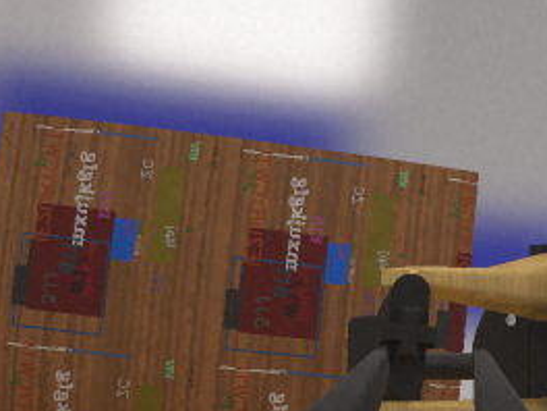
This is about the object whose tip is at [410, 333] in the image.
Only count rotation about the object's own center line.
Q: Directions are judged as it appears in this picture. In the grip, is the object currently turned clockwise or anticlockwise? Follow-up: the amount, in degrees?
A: clockwise, 4 degrees
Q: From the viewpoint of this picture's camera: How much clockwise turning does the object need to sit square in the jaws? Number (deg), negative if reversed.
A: -4
